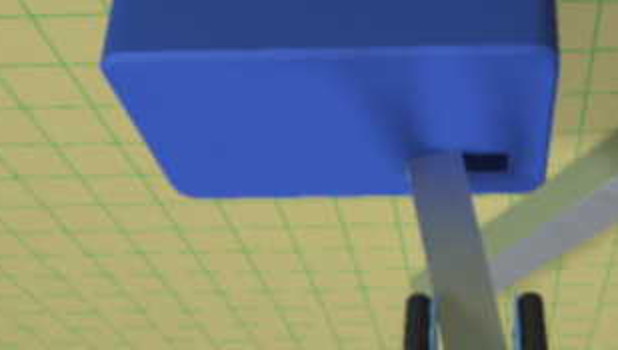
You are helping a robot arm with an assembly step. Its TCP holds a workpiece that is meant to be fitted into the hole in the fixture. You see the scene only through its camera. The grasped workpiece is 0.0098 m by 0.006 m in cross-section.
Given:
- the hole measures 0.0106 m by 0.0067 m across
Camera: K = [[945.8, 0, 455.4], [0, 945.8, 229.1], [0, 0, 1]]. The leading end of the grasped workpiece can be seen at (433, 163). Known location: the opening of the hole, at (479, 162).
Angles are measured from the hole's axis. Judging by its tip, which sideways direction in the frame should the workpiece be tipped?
Right
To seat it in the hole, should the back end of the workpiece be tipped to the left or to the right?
left
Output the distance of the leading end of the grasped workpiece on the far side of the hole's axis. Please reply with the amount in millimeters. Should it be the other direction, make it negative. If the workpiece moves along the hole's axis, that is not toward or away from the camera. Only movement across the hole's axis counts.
-1.9
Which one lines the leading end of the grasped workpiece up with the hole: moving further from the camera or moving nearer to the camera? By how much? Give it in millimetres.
further, 1.9 mm
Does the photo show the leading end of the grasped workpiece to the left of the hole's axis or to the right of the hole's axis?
left
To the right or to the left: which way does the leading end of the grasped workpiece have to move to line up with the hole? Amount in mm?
right, 8.2 mm
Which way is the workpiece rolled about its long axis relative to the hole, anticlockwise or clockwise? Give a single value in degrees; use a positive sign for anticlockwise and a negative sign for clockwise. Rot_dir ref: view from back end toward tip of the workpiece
0
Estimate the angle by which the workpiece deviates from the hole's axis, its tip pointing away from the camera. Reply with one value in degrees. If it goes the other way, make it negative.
0
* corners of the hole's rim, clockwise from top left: (449, 153), (509, 152), (508, 171), (451, 172)
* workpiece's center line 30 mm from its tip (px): (467, 317)
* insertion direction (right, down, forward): [-0.01, -0.90, 0.44]
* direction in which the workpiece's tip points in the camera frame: [-0.20, -0.88, 0.43]
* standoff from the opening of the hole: 1.1 mm
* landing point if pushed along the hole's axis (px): (433, 157)
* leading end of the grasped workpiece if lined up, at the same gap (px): (479, 167)
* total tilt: 11 degrees
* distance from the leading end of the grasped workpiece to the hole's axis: 8.5 mm
